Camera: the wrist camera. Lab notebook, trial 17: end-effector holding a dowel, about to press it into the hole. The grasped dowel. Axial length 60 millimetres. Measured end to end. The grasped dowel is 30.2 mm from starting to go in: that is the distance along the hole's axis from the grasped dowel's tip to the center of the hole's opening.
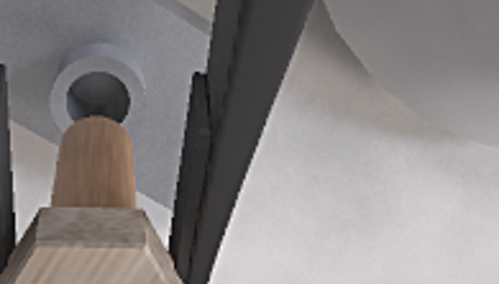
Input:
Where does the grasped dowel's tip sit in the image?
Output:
(96, 151)

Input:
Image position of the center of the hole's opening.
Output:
(97, 102)

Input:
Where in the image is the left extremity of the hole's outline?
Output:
(65, 101)

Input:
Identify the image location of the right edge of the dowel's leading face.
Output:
(133, 153)

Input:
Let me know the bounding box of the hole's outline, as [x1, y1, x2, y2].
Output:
[65, 71, 130, 132]

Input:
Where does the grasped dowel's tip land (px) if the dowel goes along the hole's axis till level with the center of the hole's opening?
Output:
(98, 102)

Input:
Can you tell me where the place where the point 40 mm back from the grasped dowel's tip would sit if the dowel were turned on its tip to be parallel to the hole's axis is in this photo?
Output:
(92, 251)
